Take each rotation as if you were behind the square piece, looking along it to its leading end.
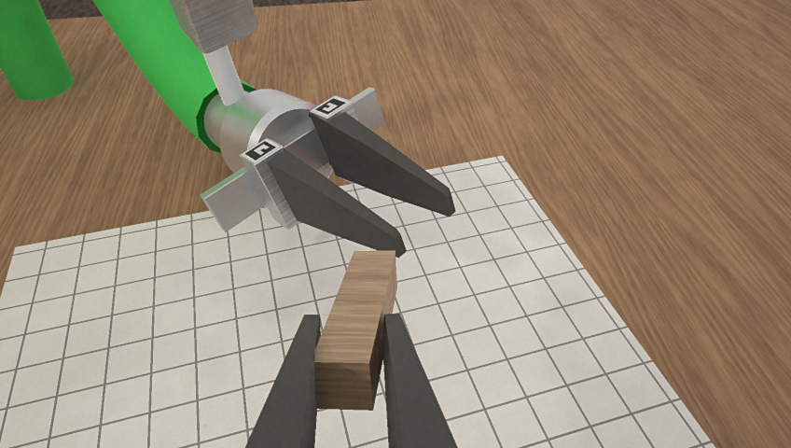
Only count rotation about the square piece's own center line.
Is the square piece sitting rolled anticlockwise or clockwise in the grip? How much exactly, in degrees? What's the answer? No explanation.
5° anticlockwise
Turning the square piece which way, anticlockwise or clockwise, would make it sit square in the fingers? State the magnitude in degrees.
5° clockwise
